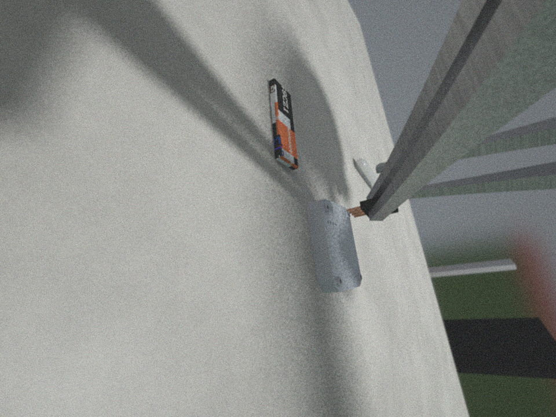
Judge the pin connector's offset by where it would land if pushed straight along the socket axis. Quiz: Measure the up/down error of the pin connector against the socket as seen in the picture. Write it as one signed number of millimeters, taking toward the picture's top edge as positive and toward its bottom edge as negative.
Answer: +3 mm
